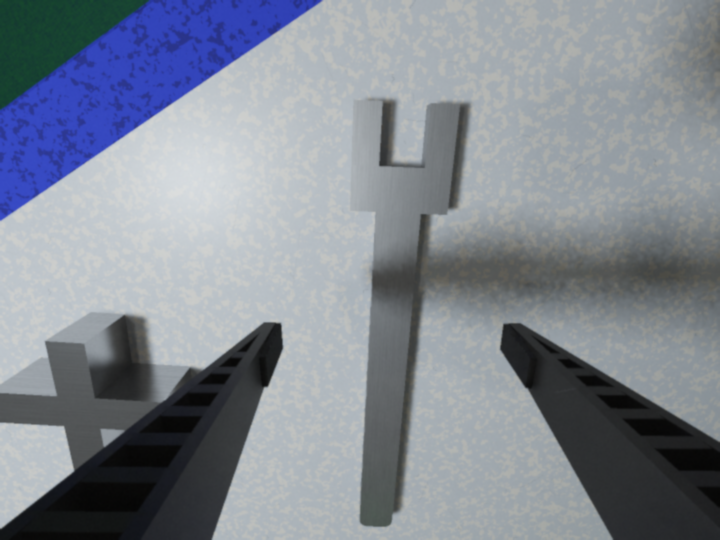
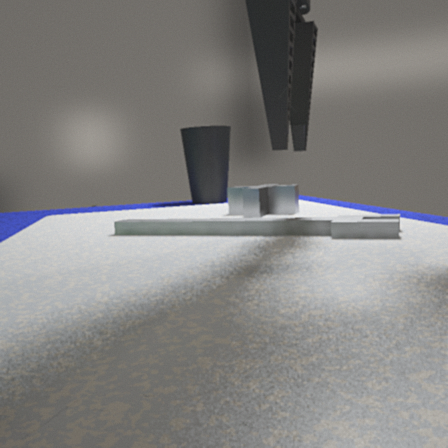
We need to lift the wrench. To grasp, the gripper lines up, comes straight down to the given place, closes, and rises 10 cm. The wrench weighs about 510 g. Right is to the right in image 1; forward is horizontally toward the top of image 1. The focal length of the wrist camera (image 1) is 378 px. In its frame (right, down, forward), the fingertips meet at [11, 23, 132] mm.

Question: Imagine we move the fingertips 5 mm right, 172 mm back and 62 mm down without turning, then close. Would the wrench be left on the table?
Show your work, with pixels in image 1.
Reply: Open fingertips: [326, 524] and [443, 525]
Their height above the table: 3 mm
Way in: clear.
Between the pads: nothing. They close 5 mm to the side of it.
Answer: Yes.

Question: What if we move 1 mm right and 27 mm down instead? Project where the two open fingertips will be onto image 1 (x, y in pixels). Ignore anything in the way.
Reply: [297, 304] and [480, 304]

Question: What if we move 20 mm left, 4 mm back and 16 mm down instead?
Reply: [240, 324] and [433, 325]
